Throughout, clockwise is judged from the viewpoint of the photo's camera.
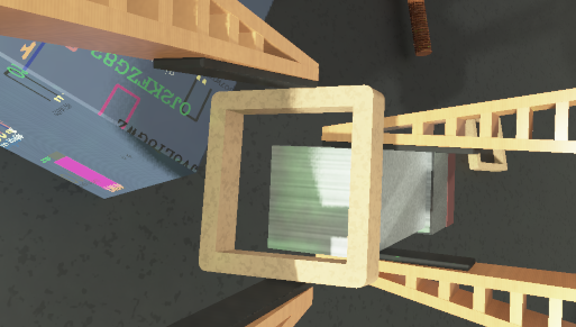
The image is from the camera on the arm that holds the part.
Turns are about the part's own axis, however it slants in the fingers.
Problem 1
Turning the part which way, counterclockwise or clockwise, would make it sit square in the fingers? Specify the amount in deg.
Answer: clockwise, 2°
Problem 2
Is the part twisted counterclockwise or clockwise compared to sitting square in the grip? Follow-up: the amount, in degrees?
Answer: counterclockwise, 2°
